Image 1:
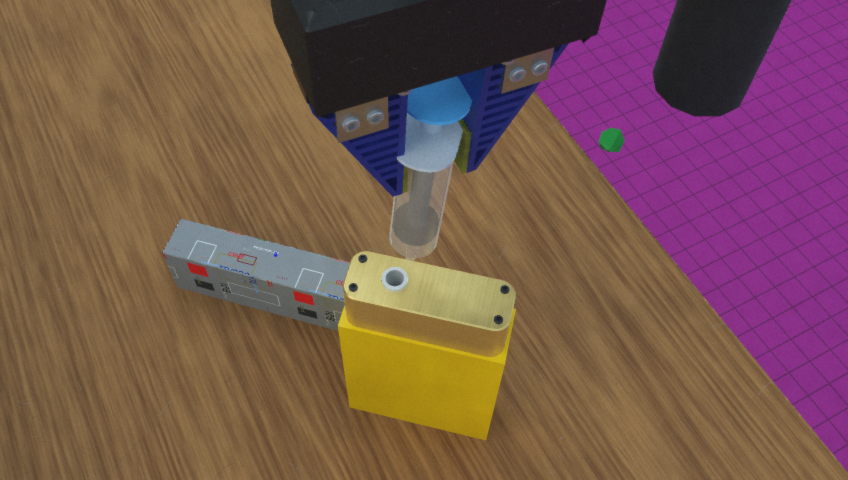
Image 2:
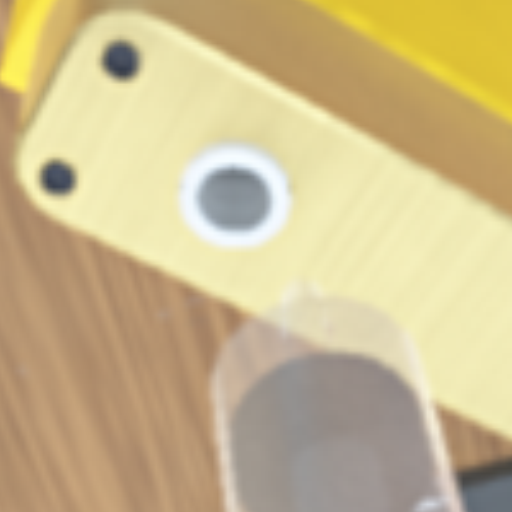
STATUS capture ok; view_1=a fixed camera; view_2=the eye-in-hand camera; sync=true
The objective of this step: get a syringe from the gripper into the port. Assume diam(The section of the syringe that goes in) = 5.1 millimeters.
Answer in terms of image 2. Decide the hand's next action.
Tilt the syringe's rear end 5° left, pivoting on its tip. Shift the syringe 6.9 mm left and 1.5 mm toward the camera. Then guide it straight in.
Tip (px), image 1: (410, 258)
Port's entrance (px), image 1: (394, 278)
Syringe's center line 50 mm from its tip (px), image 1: (421, 188)
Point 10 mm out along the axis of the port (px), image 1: (394, 266)
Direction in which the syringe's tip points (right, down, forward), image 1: [-0.09, 0.57, 0.82]
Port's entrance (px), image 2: (234, 200)
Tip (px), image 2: (300, 295)
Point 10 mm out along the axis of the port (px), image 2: (234, 248)
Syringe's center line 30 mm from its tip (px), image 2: (336, 476)
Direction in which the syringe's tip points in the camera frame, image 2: [-0.18, -0.70, 0.69]
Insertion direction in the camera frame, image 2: [-0.10, -0.70, 0.70]
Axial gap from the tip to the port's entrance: 16.7 mm
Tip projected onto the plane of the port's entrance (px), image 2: (296, 212)
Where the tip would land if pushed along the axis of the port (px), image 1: (409, 277)

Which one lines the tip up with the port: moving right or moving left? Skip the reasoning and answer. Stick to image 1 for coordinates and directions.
Left

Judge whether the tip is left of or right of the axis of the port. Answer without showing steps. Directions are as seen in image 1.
Right
